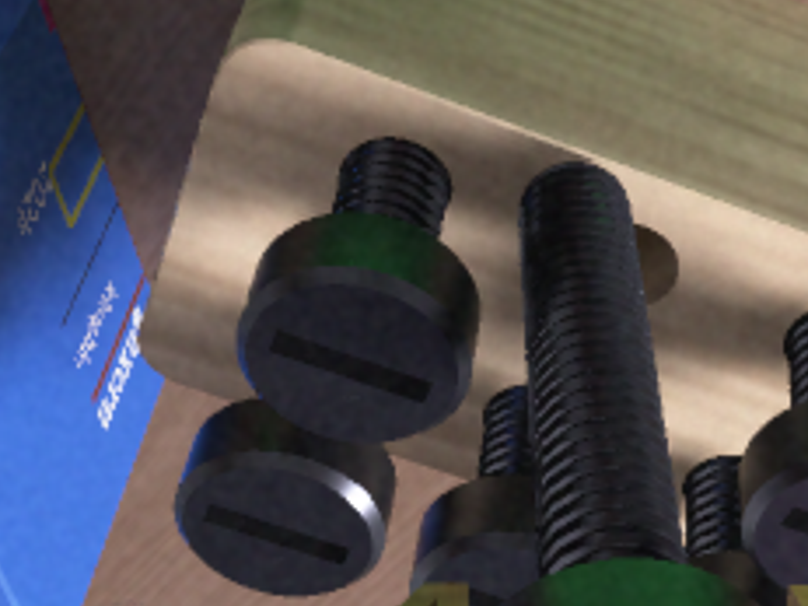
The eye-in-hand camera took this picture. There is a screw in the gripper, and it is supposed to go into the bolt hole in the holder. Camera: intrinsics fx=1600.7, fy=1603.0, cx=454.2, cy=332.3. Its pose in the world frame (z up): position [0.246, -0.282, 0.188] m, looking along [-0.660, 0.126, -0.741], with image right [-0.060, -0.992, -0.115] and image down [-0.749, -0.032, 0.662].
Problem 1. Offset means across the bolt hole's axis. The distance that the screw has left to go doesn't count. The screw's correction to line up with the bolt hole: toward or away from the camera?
Away
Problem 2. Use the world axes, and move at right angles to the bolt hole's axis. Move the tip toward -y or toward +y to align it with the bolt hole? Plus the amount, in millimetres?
5.1 mm -y
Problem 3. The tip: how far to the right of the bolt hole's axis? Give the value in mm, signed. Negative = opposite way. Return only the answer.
-5.7
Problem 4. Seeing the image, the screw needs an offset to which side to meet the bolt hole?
The right
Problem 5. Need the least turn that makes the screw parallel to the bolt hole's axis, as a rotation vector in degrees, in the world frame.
[-7, -6, 0]
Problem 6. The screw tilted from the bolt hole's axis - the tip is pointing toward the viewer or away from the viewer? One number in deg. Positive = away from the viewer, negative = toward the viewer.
6
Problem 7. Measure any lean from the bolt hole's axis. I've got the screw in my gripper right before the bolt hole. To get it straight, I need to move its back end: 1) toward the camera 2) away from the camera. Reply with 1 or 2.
2
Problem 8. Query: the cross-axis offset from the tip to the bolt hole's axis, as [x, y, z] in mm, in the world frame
[-9.6, -5.1, 0.0]
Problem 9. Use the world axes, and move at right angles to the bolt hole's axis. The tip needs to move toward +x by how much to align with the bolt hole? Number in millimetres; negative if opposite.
-9.6
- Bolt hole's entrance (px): [622, 266]
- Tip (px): [573, 207]
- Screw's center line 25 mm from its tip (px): [588, 345]
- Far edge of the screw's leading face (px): [571, 253]
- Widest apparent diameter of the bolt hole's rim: 113 px
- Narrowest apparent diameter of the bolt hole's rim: 87 px
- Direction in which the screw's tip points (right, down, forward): [0.01, -0.58, 0.82]
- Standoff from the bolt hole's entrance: 2.0 mm
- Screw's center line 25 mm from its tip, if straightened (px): [557, 367]
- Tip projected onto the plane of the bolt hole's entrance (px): [574, 196]
